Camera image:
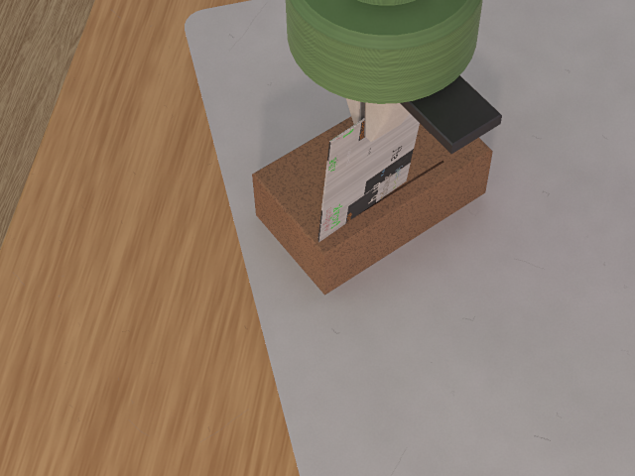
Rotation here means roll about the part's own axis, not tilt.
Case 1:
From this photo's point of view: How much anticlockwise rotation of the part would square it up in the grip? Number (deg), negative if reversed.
-3.3

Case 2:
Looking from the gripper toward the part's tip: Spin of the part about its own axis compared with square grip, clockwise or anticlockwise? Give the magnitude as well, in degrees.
anticlockwise, 3.3 degrees
